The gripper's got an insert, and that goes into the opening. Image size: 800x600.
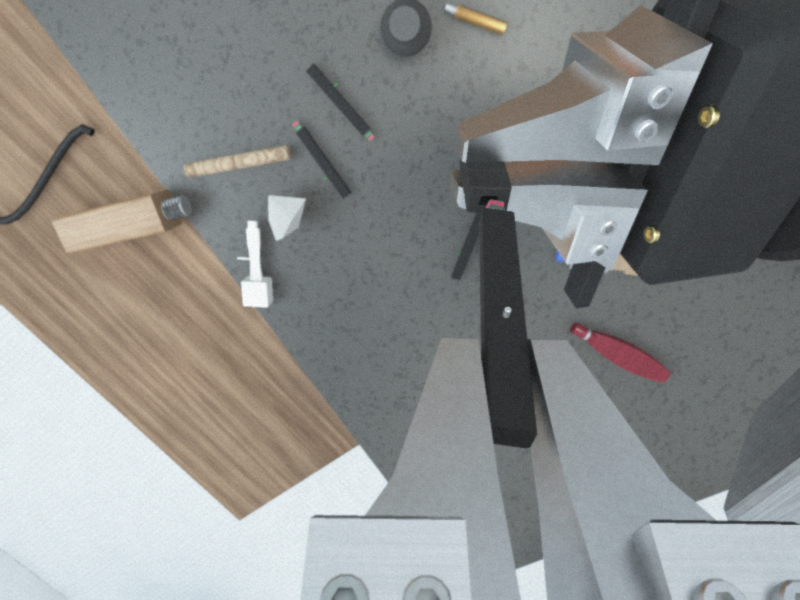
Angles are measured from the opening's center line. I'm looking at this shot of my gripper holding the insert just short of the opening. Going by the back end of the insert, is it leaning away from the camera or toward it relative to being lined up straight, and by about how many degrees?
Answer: Toward the camera, 3°
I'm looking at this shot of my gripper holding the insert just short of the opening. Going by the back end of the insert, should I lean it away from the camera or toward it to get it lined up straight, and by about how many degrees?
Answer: Away from the camera, 3°
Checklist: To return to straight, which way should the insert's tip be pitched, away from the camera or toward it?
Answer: The tip should be pitched 3° toward the camera.
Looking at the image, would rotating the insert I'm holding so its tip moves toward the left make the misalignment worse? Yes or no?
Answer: No
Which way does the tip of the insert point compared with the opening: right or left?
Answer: Right
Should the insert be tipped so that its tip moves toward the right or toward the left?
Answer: Its tip should move toward the left.
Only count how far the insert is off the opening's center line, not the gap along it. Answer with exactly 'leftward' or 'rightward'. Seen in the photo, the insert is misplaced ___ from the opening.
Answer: rightward
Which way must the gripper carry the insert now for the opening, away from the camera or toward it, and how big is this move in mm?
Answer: Toward the camera, 0.8 mm.
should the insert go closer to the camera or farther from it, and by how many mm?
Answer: closer to the camera, 0.8 mm
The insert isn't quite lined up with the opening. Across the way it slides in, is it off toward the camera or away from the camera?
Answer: away
